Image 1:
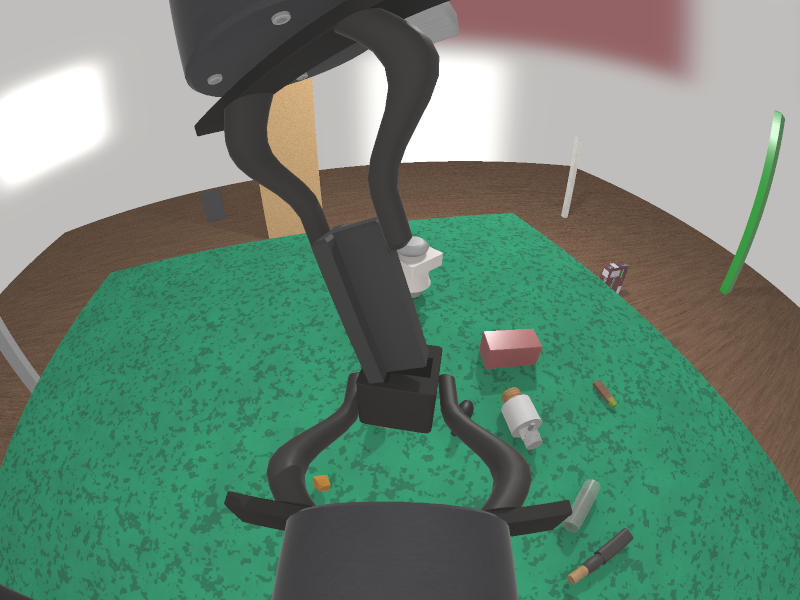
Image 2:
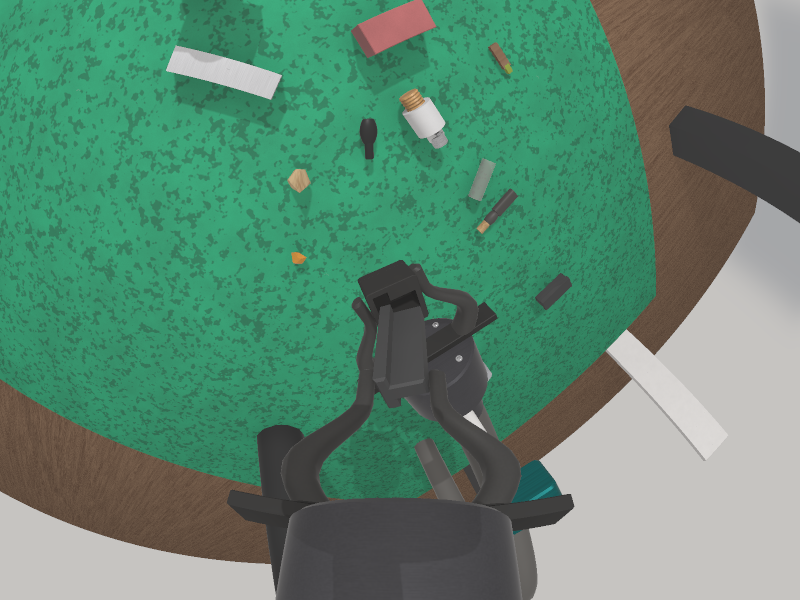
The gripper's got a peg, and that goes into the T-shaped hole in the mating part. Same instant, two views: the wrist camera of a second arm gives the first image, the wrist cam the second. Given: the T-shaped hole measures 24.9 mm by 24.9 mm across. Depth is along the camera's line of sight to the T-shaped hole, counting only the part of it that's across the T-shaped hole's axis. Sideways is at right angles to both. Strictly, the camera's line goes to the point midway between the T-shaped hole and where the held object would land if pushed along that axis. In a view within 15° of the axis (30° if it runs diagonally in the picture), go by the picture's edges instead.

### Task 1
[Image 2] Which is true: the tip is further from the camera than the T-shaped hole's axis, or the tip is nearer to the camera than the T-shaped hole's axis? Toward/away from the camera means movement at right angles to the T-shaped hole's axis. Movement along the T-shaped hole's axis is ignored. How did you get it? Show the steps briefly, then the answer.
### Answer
Image 2: tip at [404, 315], T-shaped hole at [399, 307]
Image 1: tip at [401, 364], T-shaped hole at [402, 363]
Let g be the gap along the axis, d the offset away from image 2's camera, and s the offset to the right in image 2
s ≈ -0.2 mm
In image 2 it looks 6.0 mm out along the axis: 0.57 g + 0.82 d = 6.0
In image 1 it looks -0.3 mm out along the axis: 0.76 g - 0.65 d + 0.01 s = -0.3
Solving: g = 3.7 mm, d = 4.8 mm
=> Further

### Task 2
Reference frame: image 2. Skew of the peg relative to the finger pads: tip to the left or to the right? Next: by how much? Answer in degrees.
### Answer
0 degrees

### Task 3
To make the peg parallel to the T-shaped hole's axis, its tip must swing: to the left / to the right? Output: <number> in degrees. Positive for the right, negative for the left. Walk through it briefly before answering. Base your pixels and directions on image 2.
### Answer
Tip at [404, 315]
50 mm back along its center line: [403, 379]
If it were straight, that would be at [438, 369]
The difference has a component of 34.1 px to the left
At about 2.14 px/mm, that's 34.1 / 2.14 = 15.9 mm
Its back end leans asin(15.9 / 50) = 19° that way, so its tip points to the right
=> -19

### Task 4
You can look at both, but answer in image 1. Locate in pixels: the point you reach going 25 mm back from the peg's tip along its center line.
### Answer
[381, 310]

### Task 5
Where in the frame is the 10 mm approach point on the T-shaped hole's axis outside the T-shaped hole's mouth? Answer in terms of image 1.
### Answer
[402, 344]

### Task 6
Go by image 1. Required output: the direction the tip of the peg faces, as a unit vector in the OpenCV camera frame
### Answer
[0.29, 0.87, 0.39]

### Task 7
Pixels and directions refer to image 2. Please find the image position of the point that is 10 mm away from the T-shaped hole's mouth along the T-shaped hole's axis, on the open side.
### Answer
[404, 315]

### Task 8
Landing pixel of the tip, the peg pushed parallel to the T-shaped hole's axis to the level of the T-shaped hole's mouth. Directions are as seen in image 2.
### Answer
[402, 312]

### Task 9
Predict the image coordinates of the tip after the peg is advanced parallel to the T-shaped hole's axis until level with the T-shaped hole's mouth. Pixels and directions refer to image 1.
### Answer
[401, 371]
